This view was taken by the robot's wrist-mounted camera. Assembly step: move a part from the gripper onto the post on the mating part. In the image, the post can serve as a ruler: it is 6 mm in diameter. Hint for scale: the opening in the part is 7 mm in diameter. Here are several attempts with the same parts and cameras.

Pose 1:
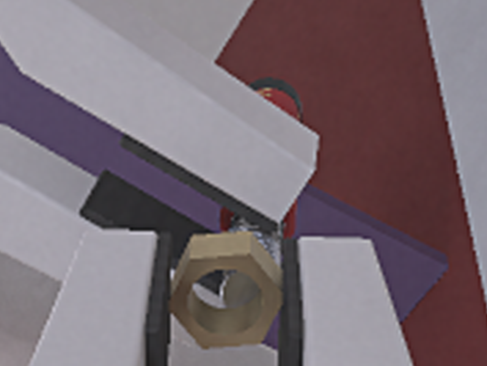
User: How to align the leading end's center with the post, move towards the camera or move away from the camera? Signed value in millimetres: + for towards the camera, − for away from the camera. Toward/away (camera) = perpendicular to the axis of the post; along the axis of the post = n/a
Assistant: -2.2
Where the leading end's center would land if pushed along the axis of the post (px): (227, 271)

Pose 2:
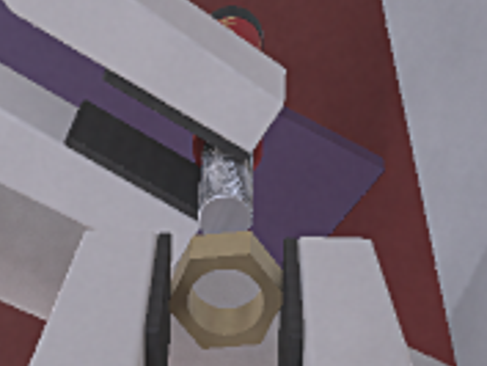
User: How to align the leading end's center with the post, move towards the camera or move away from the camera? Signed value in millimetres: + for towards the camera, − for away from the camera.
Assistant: -1.3
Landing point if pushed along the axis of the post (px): (229, 208)

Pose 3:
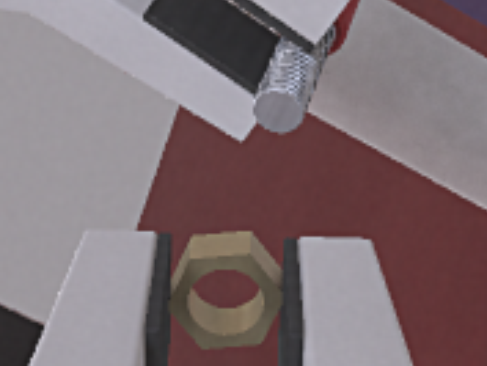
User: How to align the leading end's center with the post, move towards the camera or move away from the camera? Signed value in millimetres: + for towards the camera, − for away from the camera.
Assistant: 0.6
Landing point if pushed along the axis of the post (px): (288, 121)

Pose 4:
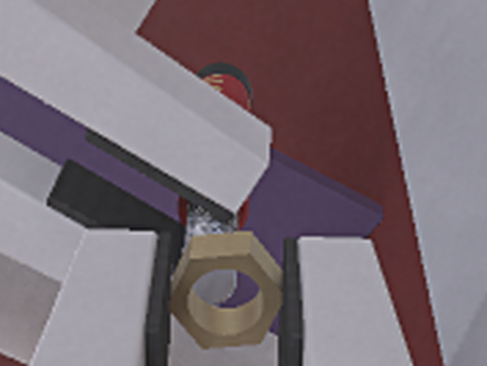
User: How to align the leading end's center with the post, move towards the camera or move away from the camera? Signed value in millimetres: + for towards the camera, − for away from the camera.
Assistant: -5.4
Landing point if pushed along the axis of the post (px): (228, 235)
